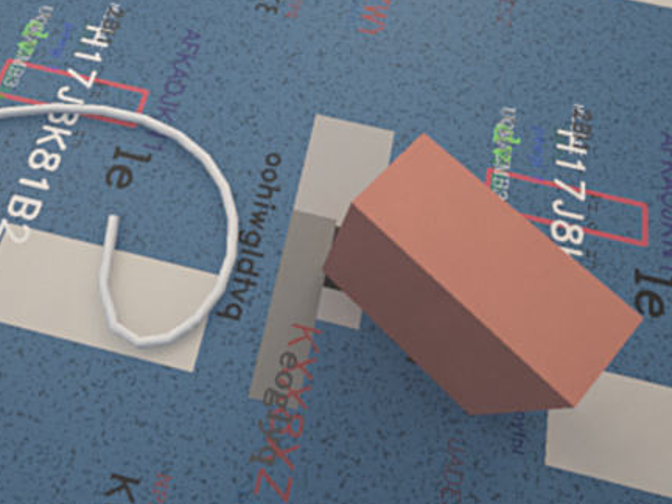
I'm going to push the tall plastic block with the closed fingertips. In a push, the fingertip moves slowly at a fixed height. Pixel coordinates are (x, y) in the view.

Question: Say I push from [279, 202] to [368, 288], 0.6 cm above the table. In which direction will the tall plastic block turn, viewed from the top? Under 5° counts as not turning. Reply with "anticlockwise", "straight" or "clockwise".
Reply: anticlockwise
